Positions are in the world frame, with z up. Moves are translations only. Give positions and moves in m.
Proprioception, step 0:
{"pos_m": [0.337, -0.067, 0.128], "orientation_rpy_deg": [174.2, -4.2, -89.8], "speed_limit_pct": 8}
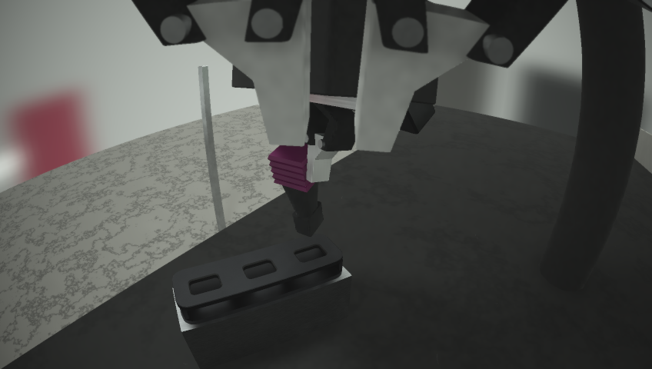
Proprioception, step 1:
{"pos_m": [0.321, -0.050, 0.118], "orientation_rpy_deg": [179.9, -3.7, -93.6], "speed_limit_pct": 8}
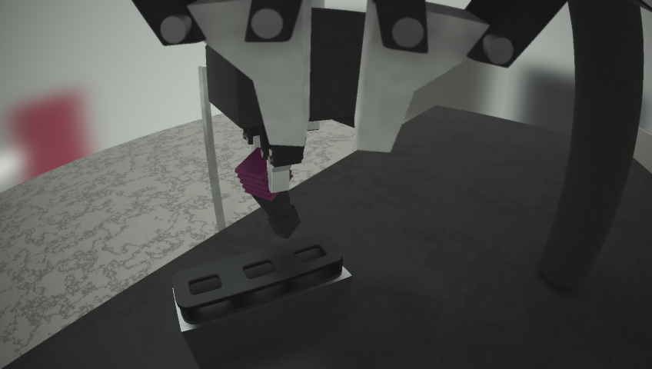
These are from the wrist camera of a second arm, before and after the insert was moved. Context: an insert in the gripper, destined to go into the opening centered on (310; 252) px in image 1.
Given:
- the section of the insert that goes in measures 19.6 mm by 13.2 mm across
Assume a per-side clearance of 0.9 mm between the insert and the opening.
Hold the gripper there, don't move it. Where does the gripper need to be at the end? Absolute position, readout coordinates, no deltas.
[0.321, -0.050, 0.118]
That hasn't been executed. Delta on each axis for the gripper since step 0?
[-0.016, 0.017, -0.010]
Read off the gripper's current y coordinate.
-0.050 m
